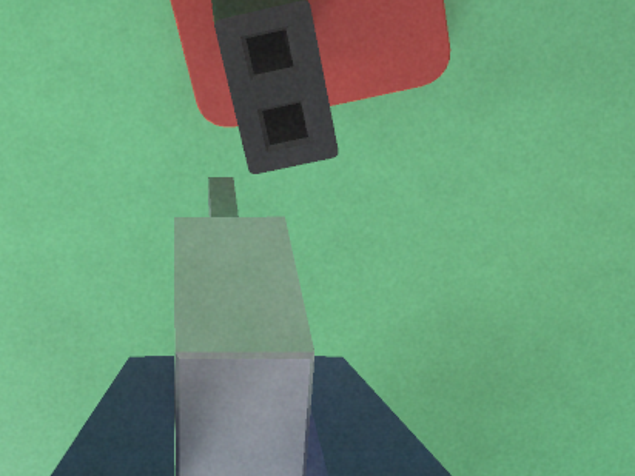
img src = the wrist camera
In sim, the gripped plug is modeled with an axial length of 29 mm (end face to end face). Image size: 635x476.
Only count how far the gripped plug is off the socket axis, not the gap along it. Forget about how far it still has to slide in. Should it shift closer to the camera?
Yes
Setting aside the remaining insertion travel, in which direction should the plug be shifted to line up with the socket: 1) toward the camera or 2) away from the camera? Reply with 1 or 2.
1
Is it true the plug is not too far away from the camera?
No
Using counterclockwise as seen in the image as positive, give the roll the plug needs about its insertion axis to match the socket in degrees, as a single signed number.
13
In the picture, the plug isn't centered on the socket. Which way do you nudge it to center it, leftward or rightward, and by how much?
Rightward, 7.8 mm
